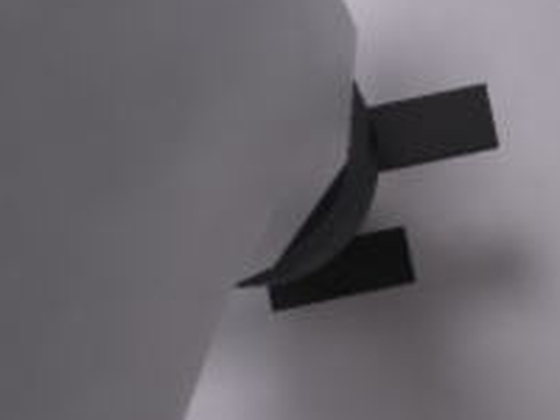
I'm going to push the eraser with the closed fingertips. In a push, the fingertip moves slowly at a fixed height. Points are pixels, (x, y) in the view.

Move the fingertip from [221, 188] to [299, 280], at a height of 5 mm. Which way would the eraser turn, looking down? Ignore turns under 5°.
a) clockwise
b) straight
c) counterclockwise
c
